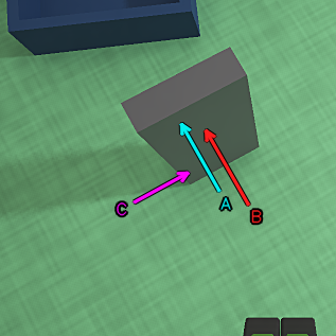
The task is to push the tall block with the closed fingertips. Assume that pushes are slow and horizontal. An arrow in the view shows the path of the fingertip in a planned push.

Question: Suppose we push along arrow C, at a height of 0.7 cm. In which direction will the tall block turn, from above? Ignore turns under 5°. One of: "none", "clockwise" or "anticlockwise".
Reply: none
